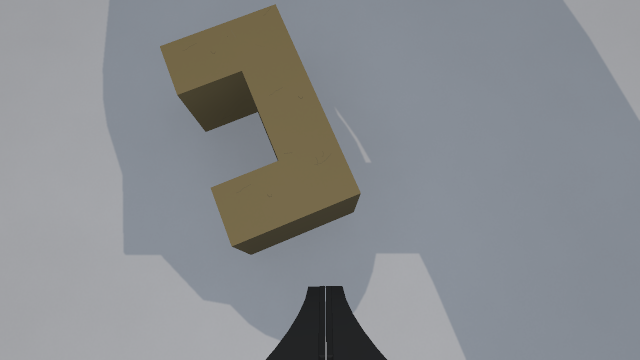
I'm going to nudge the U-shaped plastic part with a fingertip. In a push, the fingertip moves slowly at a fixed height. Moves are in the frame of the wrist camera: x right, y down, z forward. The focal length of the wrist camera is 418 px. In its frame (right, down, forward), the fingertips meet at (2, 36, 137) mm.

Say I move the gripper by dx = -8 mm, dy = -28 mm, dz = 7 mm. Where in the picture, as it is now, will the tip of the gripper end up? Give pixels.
(300, 205)

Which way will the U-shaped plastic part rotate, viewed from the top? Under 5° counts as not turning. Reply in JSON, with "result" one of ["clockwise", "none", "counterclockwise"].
{"result": "none"}
